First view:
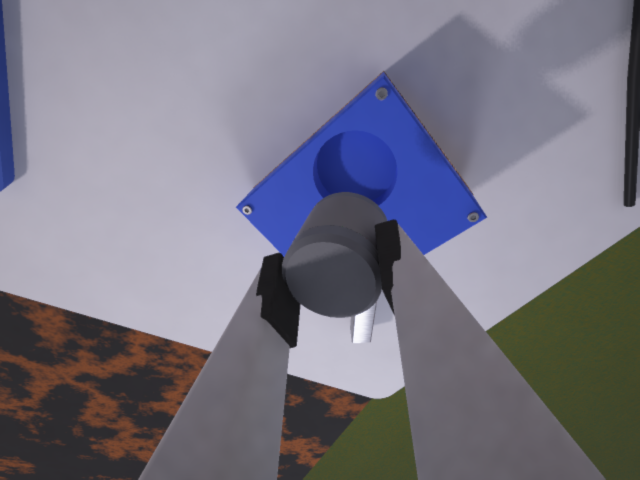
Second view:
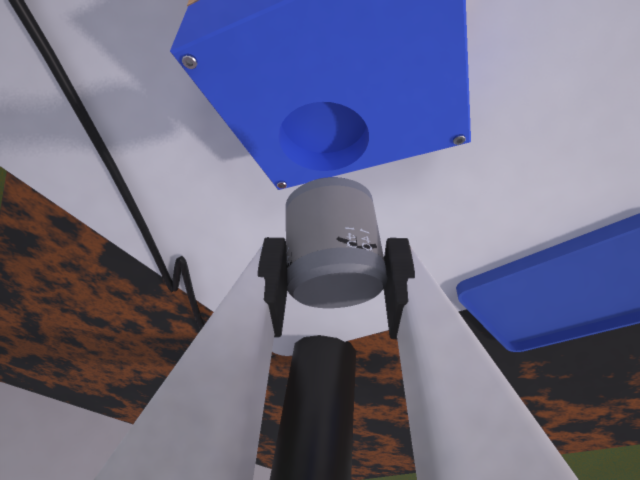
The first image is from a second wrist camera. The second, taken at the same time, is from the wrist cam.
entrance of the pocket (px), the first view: (354, 173)
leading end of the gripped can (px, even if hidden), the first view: (348, 228)
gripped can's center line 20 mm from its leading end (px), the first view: (339, 253)
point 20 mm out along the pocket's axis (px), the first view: (351, 186)
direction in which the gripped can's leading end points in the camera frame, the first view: [0.23, -0.49, 0.84]
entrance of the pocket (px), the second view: (323, 140)
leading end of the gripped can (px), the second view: (328, 202)
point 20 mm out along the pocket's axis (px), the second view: (323, 171)
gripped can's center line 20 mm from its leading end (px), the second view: (333, 246)
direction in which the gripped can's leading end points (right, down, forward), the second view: [-0.07, -0.85, 0.52]
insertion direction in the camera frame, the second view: [0.02, -0.86, 0.51]
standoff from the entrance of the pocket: 45 mm
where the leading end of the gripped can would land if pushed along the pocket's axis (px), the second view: (329, 124)
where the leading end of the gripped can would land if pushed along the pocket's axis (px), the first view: (355, 191)
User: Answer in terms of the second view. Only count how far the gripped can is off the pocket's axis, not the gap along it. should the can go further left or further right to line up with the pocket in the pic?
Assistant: further left
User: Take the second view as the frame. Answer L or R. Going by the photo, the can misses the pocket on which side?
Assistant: R
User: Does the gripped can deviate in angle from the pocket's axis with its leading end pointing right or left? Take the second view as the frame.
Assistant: left
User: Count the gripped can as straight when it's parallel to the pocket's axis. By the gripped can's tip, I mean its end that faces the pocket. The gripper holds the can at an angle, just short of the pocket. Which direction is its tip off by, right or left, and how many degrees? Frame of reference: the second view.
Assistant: Left, 5.2 degrees
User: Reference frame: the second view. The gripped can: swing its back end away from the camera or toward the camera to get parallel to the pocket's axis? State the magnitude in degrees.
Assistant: away, 0.5°
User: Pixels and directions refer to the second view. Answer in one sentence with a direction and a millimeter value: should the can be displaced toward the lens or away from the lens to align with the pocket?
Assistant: It should be displaced 10 mm away from the lens.
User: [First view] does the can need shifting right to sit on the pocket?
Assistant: no
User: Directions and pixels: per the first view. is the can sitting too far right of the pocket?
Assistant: yes
